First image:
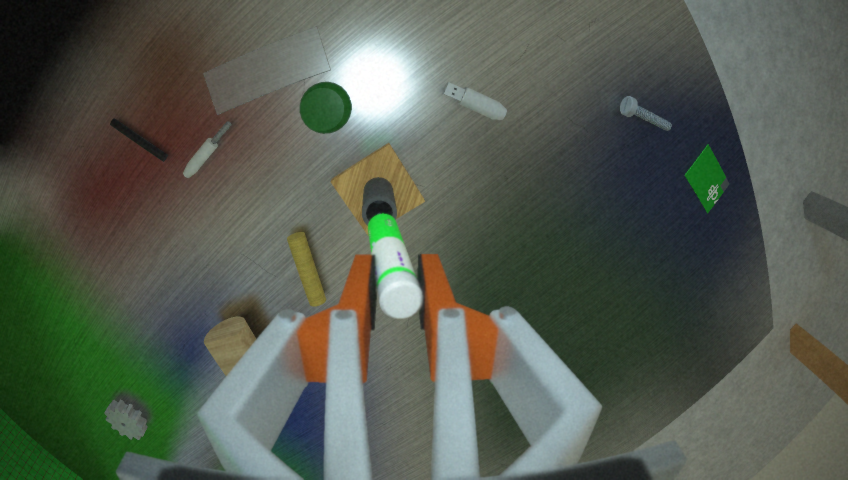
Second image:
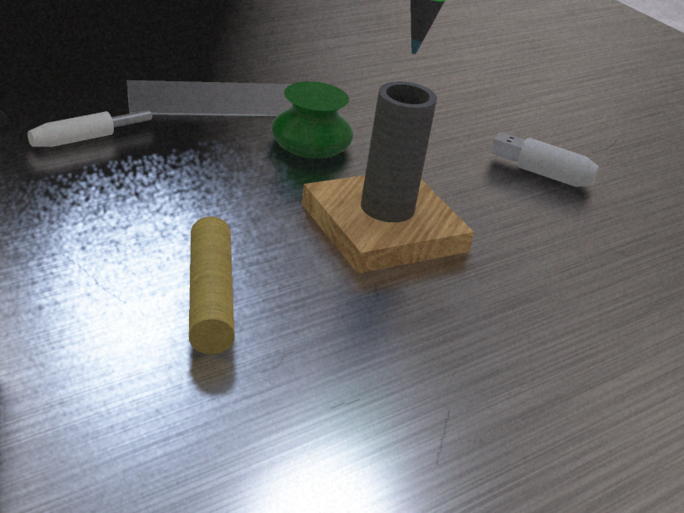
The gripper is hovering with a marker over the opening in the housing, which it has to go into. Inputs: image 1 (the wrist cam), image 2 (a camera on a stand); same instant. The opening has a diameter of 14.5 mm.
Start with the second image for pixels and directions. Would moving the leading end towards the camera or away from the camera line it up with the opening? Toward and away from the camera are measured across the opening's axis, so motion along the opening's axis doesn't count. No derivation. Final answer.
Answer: Towards

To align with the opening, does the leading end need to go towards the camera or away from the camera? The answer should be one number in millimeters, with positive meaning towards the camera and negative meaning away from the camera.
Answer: 3.9

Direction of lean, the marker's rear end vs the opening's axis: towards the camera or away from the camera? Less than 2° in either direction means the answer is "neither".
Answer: neither

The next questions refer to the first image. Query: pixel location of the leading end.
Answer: (379,213)

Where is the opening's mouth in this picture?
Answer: (379,213)

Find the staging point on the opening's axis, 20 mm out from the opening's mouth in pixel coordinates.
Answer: (380,226)

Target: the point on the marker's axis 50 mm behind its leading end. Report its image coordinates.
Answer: (389,253)

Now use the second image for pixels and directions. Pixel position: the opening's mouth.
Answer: (407,94)

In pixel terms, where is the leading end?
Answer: (413,53)

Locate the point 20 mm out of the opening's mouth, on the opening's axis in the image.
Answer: (418,36)

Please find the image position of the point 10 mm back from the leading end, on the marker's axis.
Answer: (420,24)

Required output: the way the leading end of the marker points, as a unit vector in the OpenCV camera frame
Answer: [-0.19, 0.81, 0.56]

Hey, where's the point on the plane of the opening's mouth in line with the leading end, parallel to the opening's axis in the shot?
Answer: (407,89)

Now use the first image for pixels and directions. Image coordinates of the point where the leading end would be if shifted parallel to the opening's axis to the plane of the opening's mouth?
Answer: (378,206)

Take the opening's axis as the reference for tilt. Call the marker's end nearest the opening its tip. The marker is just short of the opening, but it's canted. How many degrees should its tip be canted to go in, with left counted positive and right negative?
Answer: -4°

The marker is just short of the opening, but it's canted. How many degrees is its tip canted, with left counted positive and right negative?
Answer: +4°
